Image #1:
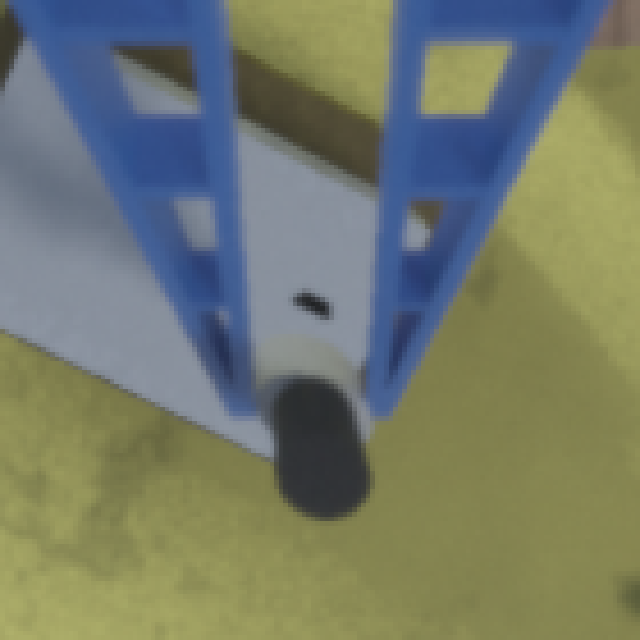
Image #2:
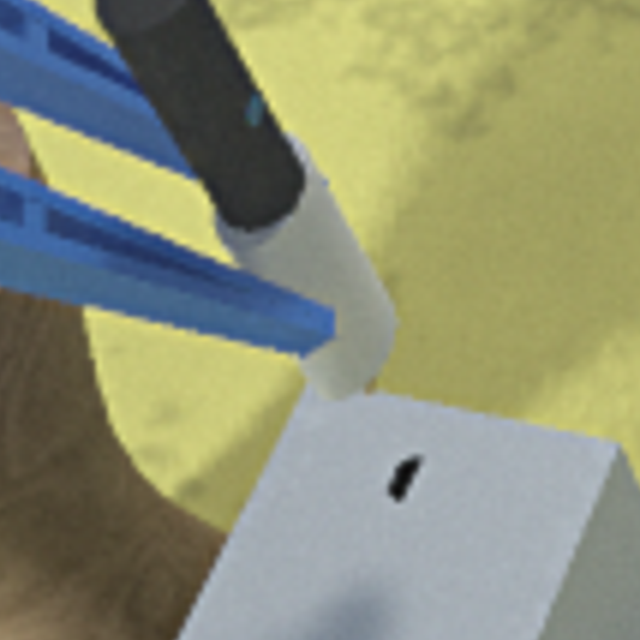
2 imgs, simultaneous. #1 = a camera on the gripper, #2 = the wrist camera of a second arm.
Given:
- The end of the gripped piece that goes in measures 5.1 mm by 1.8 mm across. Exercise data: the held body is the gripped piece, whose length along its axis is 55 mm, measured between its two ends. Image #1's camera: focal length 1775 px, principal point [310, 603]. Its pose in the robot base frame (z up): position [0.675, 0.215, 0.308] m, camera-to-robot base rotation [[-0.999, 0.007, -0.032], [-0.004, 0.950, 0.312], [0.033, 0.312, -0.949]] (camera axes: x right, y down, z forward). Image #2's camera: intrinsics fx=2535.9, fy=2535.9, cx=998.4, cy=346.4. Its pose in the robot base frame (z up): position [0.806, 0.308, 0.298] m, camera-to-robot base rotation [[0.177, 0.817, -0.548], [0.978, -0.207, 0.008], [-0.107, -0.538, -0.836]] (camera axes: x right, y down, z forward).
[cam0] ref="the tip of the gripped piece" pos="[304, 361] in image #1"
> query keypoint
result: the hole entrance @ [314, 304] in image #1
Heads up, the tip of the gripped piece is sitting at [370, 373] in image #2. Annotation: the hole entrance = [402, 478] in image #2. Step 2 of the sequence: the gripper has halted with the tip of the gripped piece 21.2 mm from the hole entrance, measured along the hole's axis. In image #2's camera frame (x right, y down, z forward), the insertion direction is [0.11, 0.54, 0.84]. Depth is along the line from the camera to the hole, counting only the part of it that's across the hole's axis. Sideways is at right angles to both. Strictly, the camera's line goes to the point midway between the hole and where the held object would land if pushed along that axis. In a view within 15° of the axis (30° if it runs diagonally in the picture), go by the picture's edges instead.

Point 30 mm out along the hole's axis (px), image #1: [323, 345]
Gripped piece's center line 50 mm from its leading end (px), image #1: [321, 465]
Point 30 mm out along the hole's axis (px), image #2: [302, 313]
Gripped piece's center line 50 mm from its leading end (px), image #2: [165, 28]
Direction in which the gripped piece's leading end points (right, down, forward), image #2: [0.11, 0.54, 0.84]
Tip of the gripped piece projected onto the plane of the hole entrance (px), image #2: [437, 486]
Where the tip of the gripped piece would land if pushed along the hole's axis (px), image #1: [299, 331]
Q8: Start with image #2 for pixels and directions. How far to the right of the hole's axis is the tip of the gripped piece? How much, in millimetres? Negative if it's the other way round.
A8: 2
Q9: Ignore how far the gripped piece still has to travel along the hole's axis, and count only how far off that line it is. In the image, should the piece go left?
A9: Yes
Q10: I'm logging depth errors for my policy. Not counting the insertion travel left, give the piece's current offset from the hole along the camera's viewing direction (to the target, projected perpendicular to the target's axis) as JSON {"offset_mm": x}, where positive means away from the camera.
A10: {"offset_mm": -3}
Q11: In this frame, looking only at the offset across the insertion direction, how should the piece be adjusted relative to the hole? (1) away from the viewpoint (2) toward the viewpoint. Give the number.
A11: 1
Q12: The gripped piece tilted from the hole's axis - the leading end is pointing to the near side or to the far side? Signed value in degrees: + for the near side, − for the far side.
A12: 0
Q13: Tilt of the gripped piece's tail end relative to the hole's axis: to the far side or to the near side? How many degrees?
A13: 0°
